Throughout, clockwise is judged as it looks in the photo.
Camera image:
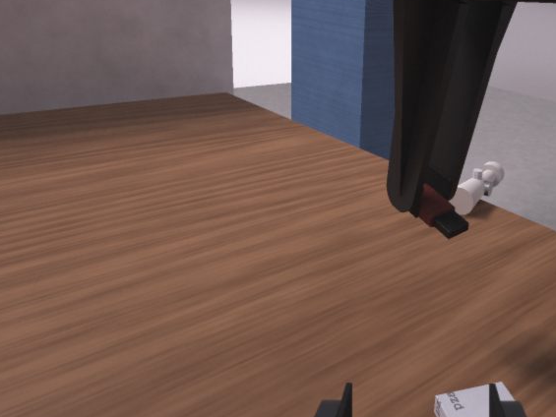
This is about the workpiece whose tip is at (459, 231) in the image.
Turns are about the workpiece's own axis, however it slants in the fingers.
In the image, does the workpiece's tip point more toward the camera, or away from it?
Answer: Toward
